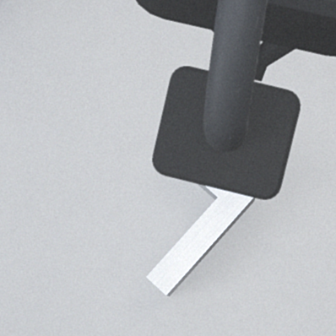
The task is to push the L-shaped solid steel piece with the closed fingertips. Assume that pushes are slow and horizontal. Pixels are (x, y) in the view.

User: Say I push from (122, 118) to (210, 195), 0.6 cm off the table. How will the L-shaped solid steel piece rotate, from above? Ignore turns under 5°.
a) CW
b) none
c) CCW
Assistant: a
